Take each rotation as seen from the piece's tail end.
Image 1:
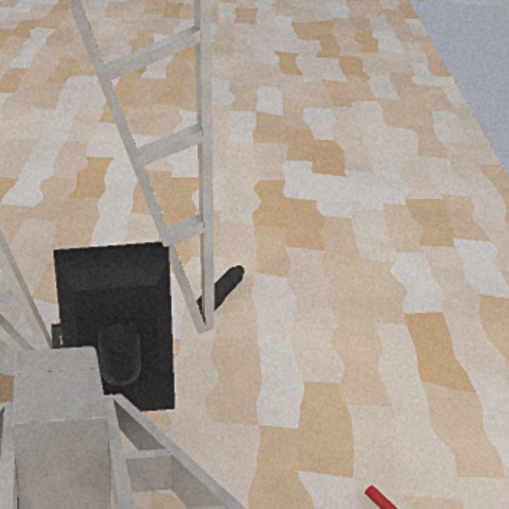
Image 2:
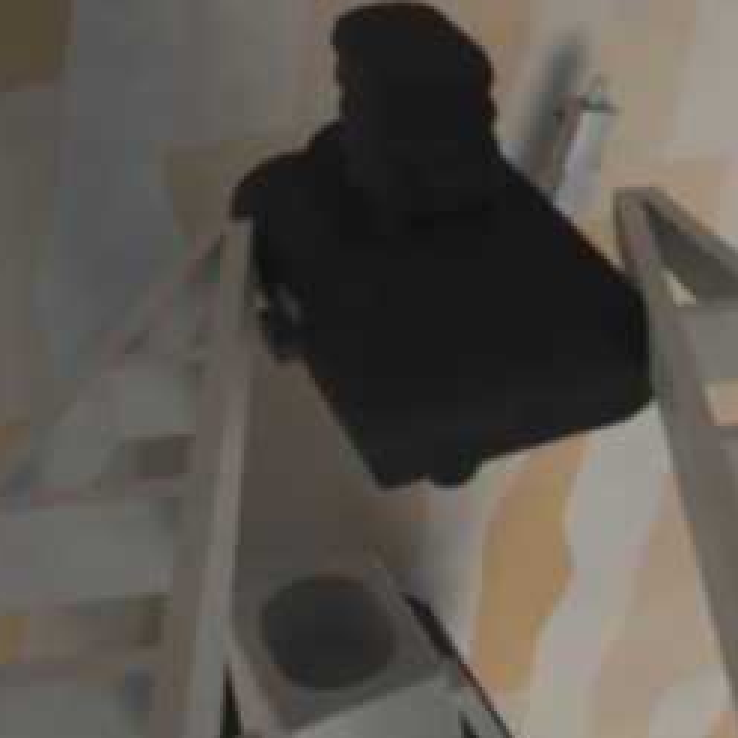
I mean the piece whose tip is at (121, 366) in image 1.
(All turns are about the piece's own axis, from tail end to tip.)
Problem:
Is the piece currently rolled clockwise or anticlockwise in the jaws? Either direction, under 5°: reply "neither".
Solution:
anticlockwise
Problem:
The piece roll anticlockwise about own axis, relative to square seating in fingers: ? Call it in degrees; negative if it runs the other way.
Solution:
18
